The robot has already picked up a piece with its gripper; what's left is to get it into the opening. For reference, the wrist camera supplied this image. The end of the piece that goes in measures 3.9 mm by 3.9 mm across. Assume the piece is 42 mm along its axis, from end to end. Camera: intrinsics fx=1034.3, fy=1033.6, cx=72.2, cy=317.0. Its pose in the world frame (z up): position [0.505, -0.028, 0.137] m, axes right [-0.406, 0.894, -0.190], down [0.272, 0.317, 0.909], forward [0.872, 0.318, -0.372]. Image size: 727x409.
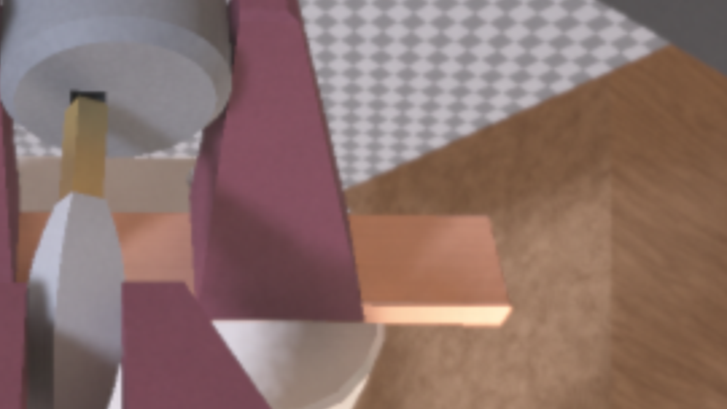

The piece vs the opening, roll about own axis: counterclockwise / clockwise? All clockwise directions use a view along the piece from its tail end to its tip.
clockwise
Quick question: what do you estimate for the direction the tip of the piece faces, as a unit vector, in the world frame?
[-0.06, -0.16, -0.98]
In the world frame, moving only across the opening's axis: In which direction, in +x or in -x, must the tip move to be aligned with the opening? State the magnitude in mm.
-x, 0.2 mm
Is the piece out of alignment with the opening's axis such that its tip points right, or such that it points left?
right
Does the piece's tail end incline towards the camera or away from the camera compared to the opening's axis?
away
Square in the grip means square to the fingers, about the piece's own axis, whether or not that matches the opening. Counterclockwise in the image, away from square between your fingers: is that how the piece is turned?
No
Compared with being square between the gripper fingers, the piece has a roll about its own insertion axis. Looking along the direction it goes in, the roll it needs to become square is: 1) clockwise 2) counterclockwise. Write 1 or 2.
2
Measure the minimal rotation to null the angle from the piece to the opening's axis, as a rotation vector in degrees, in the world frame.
[0, -8, 1]
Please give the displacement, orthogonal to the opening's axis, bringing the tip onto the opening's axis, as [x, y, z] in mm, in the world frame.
[-0.2, 0.1, 0.0]
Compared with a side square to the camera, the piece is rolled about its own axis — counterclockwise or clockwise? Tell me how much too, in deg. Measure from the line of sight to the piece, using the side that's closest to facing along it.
Hard to tell from this view: somewhere between 38° clockwise and 4° clockwise. A closer look or another angle would help.
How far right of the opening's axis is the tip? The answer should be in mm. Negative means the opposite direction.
-0.2
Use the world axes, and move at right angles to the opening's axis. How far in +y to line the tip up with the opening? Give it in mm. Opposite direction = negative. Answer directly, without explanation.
0.1
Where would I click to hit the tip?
(86, 104)
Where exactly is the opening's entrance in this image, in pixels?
(88, 101)
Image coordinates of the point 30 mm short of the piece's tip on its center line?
(70, 348)
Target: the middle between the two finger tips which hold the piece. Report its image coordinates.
(74, 301)
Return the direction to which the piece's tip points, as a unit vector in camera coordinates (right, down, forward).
[0.06, -0.96, 0.26]
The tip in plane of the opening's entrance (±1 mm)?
yes
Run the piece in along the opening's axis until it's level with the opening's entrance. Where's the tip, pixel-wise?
(86, 102)
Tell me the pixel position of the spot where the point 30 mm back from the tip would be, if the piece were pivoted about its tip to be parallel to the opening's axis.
(85, 338)
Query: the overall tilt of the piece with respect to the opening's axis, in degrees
8°
